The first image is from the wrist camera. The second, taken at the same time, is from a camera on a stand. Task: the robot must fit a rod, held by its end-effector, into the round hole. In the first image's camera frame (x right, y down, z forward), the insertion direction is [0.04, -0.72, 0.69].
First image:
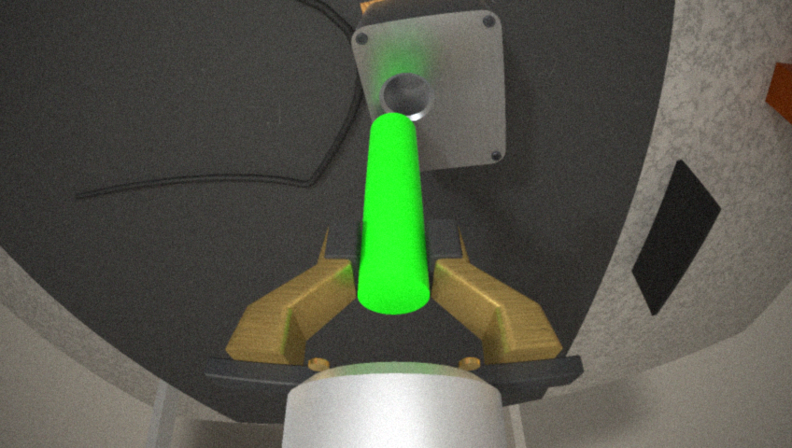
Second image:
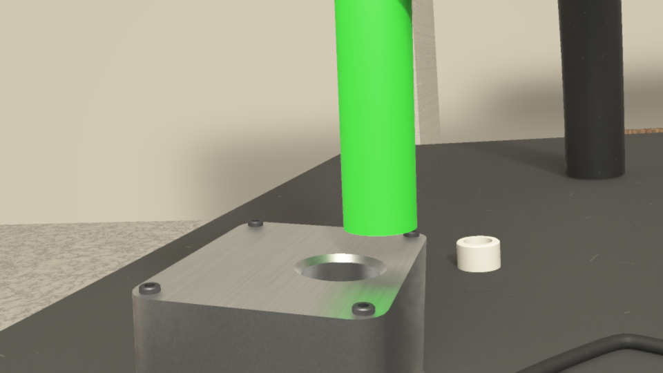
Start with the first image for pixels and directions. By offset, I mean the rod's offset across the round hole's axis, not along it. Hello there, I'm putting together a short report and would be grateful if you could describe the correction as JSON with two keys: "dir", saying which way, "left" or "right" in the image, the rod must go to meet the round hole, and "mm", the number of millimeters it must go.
{"dir": "right", "mm": 5.6}
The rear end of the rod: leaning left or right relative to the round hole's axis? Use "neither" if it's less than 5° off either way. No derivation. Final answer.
neither
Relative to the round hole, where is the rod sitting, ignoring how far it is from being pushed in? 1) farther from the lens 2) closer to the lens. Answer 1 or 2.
1
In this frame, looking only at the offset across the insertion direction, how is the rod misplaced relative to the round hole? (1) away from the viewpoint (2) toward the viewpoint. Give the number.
1
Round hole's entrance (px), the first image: [406, 97]
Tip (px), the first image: [393, 132]
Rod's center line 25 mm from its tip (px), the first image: [393, 162]
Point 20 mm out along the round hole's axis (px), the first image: [406, 117]
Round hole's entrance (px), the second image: [340, 266]
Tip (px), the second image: [380, 227]
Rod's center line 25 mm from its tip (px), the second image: [377, 145]
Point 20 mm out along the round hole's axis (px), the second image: [340, 199]
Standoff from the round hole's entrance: 9.2 mm
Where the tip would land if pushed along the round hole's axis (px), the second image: [379, 256]
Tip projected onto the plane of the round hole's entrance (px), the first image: [393, 123]
